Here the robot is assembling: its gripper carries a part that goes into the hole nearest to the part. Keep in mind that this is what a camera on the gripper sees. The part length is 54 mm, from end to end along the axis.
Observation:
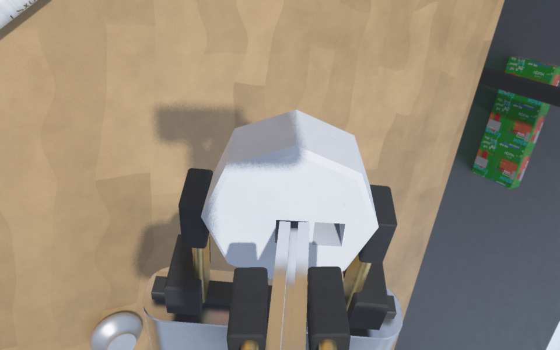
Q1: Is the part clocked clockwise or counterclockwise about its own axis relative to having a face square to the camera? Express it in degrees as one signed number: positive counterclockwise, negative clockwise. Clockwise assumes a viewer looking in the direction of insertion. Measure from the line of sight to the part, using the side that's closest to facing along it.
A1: 3
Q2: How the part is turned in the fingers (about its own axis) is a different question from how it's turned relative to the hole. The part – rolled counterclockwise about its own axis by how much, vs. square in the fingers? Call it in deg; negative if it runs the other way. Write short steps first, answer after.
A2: Across its tip, its midline runs from (279, 232) to (309, 233)
Square in the fingers, that would run from (279, 232) to (309, 233)
So it's rolled about 0°
Answer: 0
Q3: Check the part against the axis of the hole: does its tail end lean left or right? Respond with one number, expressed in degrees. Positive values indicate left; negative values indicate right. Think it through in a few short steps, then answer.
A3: Tip at (294, 233)
30 mm back along its center line: (289, 303)
If it were straight, that would be at (293, 302)
The difference has a component of 3.8 px left
At about 3.49 px/mm, that's 3.8 / 3.49 = 1.1 mm
Its tail end leans asin(1.1 / 30) = 2° that way, so its tip points right
Answer: 2
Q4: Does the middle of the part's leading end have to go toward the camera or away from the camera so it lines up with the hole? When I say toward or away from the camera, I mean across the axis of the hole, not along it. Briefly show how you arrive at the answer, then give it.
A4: Tip at (294, 233), hole at (290, 232)
Gap along the axis ≈ 1.2 mm
Pushed straight in, it lands at (294, 230)
Its miss has a component of 1.8 px toward the camera
Scale that way ≈ 2.22 px/mm
Offset = 1.8 / 2.22 = 0.8 mm
Answer: away
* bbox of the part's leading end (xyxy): [279, 221, 309, 244]
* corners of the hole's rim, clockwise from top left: (276, 219), (306, 221), (304, 244), (274, 242)
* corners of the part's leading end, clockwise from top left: (279, 221), (309, 222), (309, 244), (280, 243)
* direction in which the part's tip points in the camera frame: [0.07, -0.57, 0.82]
